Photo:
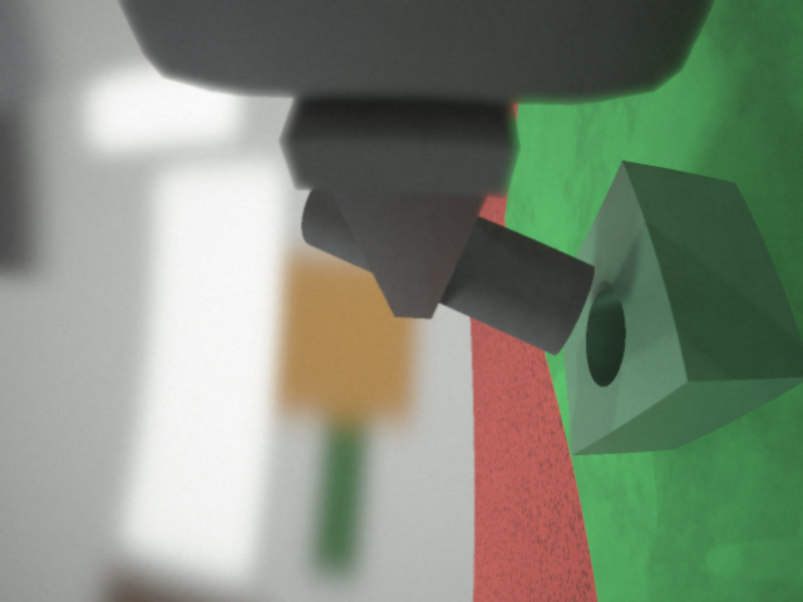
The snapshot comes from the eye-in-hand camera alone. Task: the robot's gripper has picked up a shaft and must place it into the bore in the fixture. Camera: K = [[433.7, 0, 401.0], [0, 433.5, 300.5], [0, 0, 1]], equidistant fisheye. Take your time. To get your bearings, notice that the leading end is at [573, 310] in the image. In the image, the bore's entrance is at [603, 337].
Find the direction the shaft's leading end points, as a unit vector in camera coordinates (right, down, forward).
[0.89, 0.41, -0.22]
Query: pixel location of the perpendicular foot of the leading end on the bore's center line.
[574, 336]
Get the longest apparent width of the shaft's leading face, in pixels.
97
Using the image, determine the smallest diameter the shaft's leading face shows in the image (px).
14
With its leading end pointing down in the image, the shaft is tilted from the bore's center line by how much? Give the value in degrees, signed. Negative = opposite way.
21
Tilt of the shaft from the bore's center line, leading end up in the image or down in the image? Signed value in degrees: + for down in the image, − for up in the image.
21
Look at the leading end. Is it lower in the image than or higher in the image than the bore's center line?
Higher
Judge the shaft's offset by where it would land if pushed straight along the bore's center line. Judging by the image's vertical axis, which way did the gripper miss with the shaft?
Up
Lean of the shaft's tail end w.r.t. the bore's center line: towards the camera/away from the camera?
Away
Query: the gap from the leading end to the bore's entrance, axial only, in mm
8.9
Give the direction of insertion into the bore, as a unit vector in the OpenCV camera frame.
[1.00, 0.05, -0.04]
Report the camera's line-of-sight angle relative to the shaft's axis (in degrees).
82
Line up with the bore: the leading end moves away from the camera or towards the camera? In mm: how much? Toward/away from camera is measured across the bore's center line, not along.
1.3 mm towards
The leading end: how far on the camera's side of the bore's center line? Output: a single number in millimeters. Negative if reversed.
-1.3
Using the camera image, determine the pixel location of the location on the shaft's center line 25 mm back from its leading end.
[490, 273]
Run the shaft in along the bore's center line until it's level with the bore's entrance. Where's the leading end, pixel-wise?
[603, 312]
